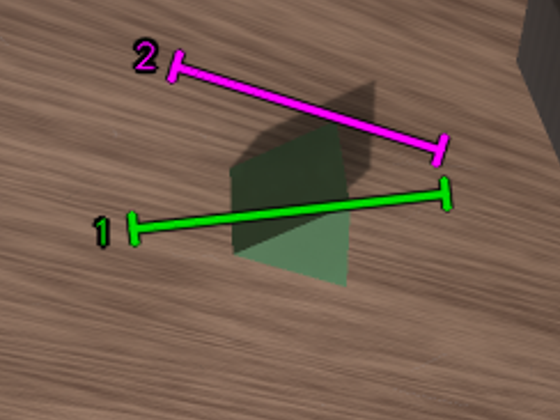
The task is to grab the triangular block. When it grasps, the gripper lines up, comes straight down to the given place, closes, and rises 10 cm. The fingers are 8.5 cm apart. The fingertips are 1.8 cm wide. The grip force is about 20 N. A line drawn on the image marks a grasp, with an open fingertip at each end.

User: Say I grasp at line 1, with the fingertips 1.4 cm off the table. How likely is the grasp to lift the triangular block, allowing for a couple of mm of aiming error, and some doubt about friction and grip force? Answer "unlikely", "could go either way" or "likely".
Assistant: likely
